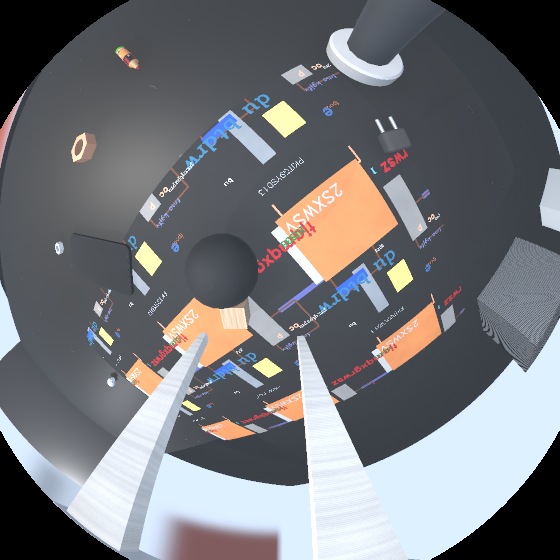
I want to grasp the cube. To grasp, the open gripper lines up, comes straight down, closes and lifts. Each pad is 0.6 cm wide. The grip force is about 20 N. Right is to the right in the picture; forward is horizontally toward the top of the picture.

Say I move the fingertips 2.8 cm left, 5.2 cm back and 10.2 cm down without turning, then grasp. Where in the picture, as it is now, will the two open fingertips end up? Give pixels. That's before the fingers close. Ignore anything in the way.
(219, 316) and (264, 317)

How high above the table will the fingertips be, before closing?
0.7 cm

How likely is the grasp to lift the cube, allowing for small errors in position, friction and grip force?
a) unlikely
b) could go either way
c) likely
c

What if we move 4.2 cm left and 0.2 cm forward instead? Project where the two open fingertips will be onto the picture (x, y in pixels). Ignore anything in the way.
(152, 328) and (226, 335)

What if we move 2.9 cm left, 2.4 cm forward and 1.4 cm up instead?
(146, 311) and (239, 317)

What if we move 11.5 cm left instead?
(92, 320) and (133, 327)
